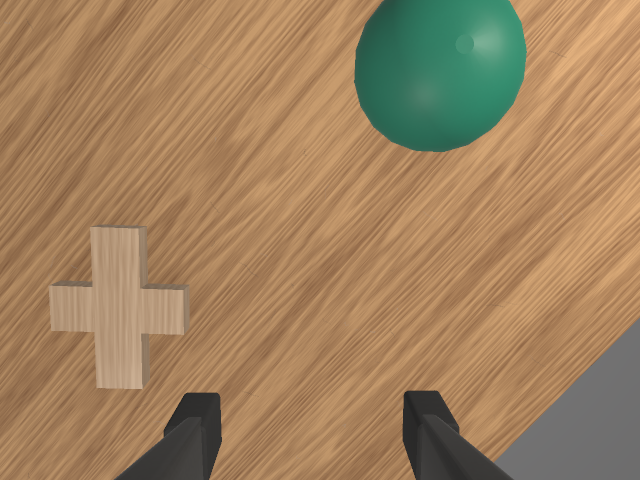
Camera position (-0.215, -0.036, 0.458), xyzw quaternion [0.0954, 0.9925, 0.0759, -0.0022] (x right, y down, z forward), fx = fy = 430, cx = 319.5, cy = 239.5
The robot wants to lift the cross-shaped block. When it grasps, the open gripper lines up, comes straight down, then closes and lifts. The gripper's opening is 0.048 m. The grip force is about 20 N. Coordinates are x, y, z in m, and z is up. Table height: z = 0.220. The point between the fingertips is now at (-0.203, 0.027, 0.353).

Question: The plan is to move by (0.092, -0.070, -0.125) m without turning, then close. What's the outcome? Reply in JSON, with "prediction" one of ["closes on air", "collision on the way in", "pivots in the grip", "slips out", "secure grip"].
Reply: {"prediction": "closes on air"}

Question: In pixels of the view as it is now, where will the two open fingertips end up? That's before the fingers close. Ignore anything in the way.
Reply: (70, 198) and (161, 198)

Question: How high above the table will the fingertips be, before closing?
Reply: 0.008 m
